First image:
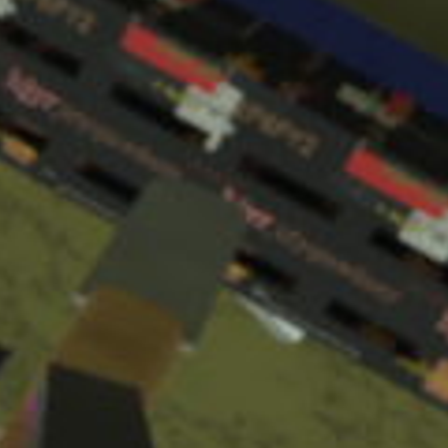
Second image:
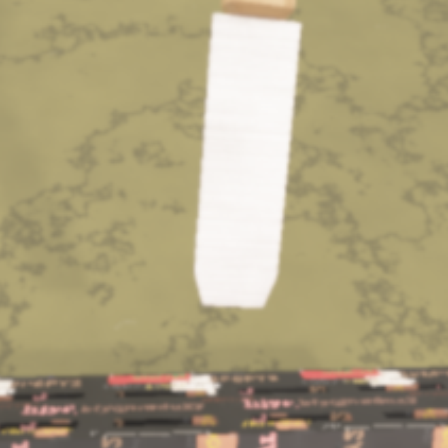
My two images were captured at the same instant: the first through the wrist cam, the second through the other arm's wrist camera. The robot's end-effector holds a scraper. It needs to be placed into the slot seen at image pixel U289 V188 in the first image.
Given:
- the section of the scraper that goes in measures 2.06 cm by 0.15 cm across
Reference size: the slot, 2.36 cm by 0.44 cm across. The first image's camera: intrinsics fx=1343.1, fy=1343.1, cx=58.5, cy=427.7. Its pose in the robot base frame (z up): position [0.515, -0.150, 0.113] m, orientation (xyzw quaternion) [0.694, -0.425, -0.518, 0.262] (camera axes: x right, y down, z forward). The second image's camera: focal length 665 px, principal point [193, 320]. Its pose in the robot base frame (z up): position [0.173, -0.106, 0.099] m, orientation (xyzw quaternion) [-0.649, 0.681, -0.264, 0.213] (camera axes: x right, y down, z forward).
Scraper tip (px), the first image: [205, 191]
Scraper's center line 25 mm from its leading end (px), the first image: [182, 233]
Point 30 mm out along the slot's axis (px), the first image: [259, 235]
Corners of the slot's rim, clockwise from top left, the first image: [245, 152], [343, 206], [333, 223], [236, 169]
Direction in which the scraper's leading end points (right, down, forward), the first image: [0.26, -0.46, 0.85]
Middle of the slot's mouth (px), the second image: [283, 390]
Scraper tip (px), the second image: [232, 305]
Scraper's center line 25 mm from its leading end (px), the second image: [241, 204]
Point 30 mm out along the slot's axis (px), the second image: [287, 276]
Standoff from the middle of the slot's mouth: 23 mm
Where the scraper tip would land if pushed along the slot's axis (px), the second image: [231, 392]
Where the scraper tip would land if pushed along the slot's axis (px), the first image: [231, 158]
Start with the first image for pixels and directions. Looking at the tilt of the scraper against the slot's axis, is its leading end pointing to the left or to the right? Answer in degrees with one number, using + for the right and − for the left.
-5
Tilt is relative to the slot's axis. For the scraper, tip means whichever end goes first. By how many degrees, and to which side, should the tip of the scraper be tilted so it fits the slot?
5° to the right
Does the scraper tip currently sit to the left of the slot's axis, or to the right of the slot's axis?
Left
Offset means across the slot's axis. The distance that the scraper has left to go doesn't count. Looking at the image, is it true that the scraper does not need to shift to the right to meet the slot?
No
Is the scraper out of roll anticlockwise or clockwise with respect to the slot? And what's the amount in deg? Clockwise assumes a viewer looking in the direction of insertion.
Anticlockwise, 4°
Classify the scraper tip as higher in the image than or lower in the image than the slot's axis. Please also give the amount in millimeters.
Higher, 5 mm
